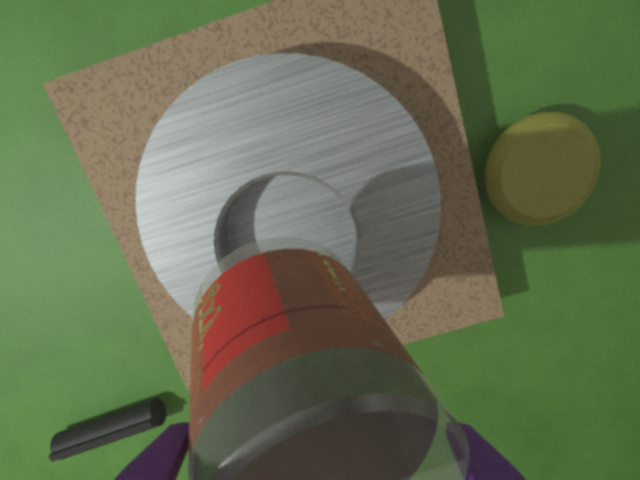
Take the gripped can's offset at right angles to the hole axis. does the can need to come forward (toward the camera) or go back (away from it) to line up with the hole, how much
forward, 9.3 mm
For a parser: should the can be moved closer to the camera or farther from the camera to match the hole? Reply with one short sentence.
It should be moved closer to the camera.
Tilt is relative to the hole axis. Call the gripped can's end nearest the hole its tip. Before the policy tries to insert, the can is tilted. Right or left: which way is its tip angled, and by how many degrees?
Left, 17 degrees
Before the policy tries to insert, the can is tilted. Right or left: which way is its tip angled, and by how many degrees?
Left, 17 degrees
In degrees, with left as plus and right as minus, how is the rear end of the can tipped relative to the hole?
-17°
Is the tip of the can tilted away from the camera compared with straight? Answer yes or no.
no
